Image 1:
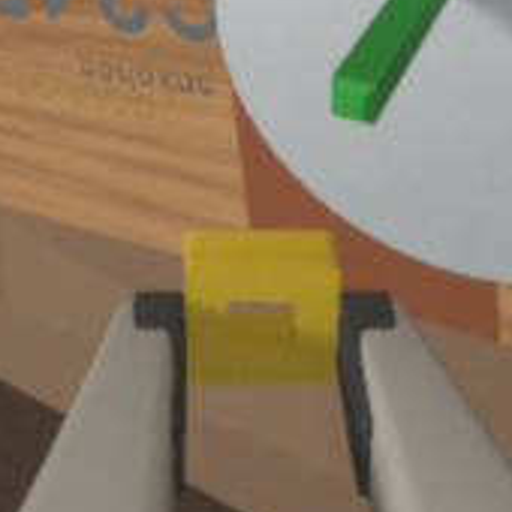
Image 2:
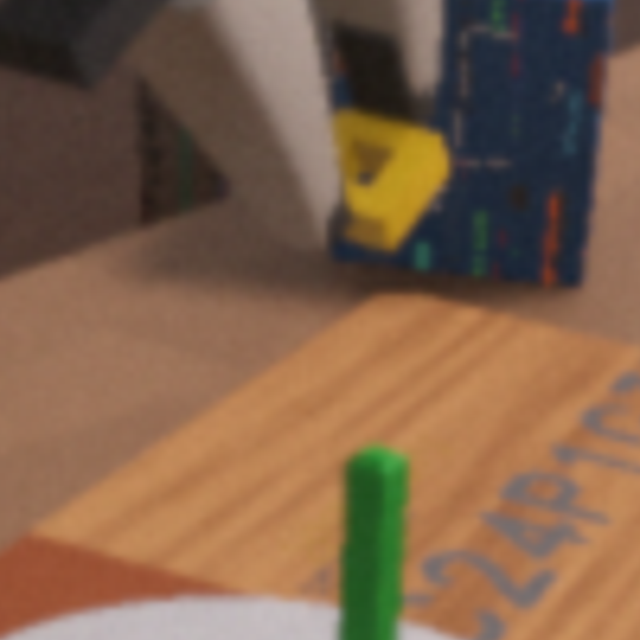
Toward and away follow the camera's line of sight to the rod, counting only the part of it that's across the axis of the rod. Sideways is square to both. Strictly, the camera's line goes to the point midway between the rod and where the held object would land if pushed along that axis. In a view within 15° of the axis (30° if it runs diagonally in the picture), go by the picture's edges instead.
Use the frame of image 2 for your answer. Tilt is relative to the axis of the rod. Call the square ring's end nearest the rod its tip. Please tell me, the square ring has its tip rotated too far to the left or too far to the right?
Too far to the right.
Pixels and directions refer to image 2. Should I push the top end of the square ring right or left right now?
Right
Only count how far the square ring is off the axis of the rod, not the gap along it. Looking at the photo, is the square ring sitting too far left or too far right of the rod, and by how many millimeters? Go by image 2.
Too far left, 3 mm
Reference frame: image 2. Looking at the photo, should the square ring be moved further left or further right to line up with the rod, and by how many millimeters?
Further right, 3 mm
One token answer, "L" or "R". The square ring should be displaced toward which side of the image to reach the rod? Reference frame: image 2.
R
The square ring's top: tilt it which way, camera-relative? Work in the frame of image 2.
Away from the camera.
